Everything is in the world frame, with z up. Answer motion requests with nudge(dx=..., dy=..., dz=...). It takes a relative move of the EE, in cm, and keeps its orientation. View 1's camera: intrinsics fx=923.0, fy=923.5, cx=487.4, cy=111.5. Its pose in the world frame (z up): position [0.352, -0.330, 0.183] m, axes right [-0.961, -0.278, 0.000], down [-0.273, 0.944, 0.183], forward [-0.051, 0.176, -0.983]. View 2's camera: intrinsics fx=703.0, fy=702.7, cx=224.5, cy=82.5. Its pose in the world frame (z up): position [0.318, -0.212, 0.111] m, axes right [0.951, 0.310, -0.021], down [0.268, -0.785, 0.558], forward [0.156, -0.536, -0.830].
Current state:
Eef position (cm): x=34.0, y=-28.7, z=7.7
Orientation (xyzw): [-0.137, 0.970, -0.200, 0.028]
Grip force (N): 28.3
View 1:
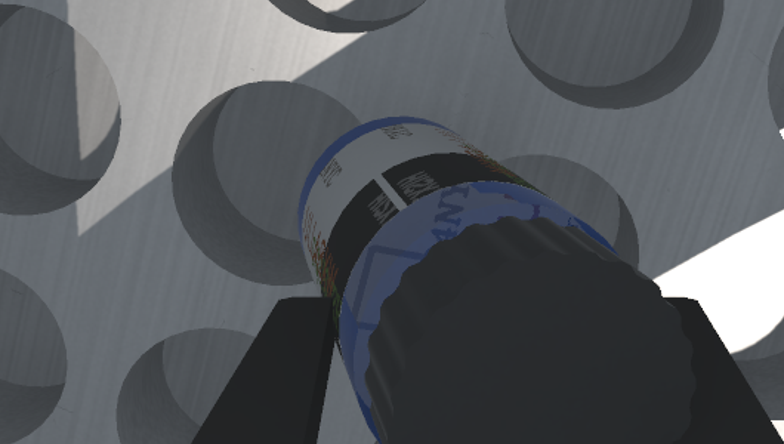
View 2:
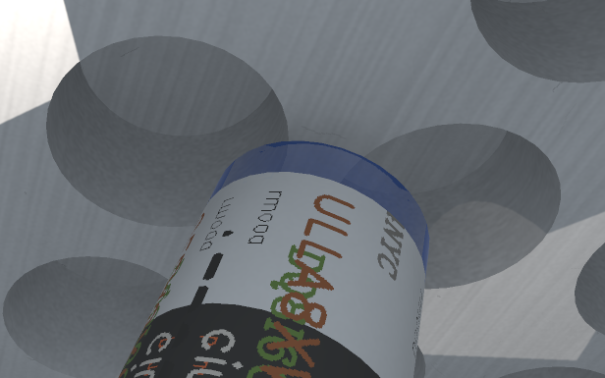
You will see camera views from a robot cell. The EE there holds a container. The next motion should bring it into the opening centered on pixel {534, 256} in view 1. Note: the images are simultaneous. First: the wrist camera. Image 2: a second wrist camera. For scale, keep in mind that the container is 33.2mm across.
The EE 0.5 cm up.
nudge(dx=0.0, dy=0.0, dz=0.5)
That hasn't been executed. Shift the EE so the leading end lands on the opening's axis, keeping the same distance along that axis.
nudge(dx=-2.6, dy=0.3, dz=0.0)
